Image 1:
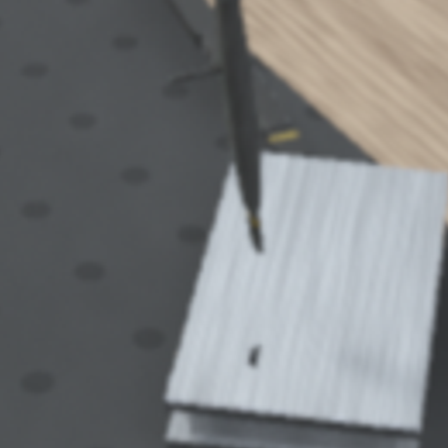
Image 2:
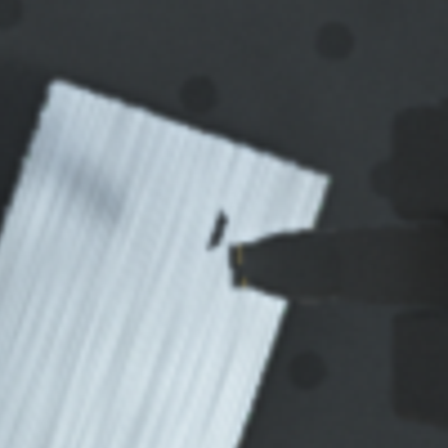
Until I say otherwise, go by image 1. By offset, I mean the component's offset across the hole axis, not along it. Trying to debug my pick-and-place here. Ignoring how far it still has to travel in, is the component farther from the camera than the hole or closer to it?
Farther
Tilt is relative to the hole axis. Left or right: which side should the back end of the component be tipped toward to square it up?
Right
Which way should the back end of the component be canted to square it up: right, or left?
It should be canted right.
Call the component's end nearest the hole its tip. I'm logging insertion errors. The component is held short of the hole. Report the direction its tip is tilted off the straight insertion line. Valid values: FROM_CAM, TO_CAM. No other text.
FROM_CAM
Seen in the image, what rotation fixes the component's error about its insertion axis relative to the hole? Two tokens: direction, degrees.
clockwise 23
